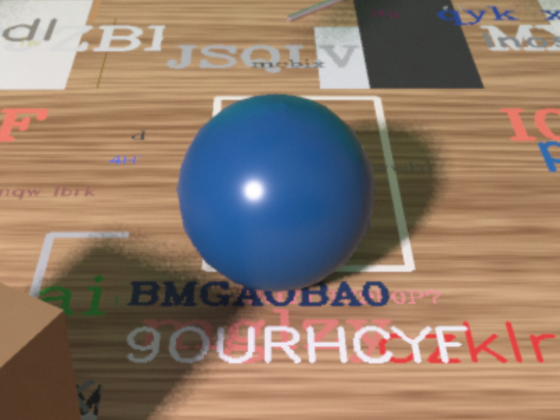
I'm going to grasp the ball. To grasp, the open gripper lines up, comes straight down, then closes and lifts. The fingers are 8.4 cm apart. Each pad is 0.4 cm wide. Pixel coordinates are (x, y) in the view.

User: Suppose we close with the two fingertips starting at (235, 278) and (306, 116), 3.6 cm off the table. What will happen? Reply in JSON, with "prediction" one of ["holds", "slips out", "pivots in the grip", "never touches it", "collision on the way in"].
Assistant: {"prediction": "holds"}
